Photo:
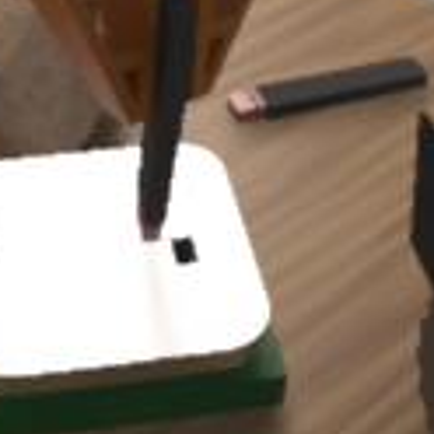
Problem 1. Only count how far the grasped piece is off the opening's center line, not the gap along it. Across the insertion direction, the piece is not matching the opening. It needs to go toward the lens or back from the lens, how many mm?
Toward the lens, 3 mm.
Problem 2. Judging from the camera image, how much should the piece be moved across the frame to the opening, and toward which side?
8 mm toward the right
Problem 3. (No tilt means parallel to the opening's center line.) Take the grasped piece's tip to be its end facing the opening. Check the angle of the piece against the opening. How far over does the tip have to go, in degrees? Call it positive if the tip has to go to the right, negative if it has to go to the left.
+5°
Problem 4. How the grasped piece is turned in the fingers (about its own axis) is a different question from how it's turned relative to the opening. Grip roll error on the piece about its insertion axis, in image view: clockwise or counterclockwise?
clockwise
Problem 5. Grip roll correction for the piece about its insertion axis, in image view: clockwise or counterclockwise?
counterclockwise
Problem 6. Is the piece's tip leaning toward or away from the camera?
It's leaning away from the camera.
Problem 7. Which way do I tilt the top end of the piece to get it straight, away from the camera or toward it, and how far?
Away from the camera, 9 degrees
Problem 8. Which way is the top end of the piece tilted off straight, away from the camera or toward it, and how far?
Toward the camera, 9 degrees
